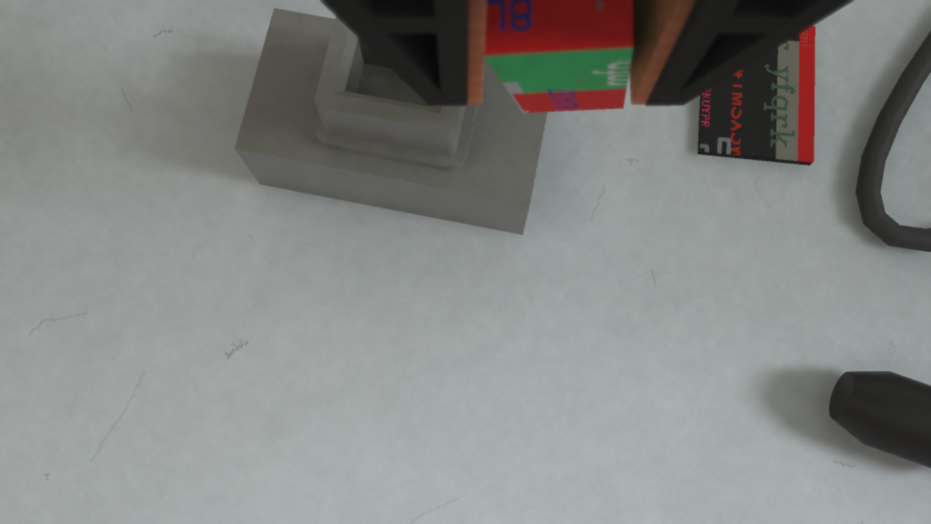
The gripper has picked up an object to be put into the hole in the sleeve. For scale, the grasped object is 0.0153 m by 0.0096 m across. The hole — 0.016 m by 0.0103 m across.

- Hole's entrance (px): [394, 68]
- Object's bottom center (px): [572, 79]
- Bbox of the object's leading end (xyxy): [521, 44, 623, 113]
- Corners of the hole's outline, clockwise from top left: [356, 34], [445, 50], [433, 104], [343, 87]
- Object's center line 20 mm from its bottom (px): [566, 52]
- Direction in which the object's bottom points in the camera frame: [0.16, -0.04, 0.99]
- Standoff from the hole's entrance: 16 mm
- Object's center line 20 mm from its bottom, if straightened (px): [590, 11]
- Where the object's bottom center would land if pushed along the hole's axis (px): [561, 121]
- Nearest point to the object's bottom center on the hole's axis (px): [386, 21]

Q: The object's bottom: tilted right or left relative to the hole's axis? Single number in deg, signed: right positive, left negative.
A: 9

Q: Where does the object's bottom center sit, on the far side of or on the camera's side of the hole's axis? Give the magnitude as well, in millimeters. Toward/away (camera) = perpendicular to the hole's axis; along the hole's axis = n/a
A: 9 mm to the camera's side

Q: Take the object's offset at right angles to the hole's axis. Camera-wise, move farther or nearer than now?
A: Farther

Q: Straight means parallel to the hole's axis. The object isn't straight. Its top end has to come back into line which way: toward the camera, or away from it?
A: away

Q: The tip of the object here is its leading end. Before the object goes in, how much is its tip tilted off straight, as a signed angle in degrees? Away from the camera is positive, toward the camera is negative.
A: +16°

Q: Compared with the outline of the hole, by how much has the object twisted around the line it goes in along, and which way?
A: Anticlockwise, 11°.

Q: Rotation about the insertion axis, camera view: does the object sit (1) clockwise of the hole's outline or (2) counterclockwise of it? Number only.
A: 2

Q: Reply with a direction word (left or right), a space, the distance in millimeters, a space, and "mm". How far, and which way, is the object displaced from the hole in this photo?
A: right 29 mm

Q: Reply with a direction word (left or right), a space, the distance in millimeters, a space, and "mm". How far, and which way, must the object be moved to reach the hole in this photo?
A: left 29 mm
